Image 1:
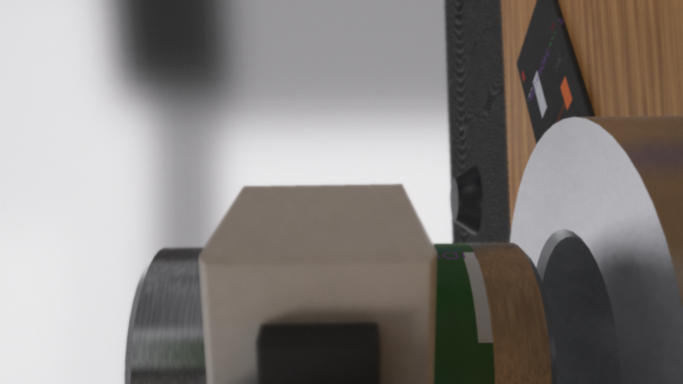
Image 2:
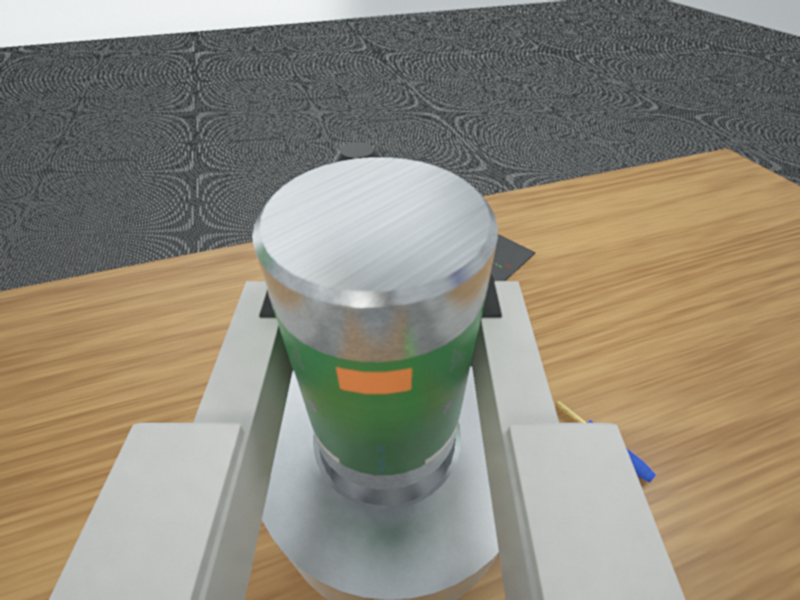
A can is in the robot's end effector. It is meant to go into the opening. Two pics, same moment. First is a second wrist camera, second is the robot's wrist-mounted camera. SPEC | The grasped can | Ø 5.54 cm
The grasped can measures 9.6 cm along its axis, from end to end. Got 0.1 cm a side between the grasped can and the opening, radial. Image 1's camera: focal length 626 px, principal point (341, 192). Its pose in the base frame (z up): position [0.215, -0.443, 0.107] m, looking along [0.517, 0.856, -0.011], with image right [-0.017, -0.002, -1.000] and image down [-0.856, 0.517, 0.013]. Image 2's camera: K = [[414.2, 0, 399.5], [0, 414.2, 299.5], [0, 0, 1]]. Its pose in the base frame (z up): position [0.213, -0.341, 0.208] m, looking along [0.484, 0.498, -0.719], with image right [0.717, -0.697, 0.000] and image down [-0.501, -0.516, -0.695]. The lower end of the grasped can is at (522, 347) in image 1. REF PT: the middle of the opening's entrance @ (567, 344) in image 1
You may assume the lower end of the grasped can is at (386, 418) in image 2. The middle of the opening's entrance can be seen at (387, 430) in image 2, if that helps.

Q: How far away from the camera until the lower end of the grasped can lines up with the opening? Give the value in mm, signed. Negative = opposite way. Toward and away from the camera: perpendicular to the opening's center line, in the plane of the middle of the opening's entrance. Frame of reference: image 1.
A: 1
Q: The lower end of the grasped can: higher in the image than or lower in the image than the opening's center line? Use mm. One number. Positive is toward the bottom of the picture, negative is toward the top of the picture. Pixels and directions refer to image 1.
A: 1
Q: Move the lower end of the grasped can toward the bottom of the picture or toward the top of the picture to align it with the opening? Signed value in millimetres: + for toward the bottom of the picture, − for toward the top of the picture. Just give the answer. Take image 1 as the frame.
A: -1
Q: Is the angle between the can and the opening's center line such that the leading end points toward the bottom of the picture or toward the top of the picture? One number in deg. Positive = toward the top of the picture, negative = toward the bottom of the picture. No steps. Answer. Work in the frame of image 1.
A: 0.0
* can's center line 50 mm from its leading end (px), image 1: (332, 350)
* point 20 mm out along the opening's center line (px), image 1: (492, 346)
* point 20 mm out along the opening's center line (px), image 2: (386, 406)
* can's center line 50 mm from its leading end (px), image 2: (382, 338)
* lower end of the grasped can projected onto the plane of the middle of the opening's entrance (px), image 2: (386, 433)
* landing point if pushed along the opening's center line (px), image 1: (569, 346)
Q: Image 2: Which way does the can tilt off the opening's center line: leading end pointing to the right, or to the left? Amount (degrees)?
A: 0.0°
